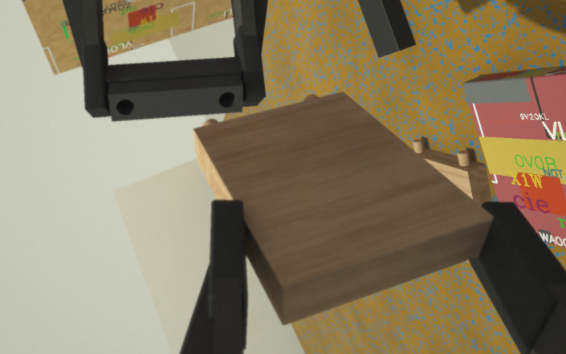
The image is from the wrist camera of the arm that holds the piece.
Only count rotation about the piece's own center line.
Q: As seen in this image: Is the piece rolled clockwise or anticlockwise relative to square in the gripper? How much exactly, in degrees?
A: anticlockwise, 3.7 degrees
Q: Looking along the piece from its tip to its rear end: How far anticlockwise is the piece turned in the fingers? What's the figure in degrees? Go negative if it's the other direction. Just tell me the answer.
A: -3.7
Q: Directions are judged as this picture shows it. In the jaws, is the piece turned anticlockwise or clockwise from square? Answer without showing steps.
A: anticlockwise
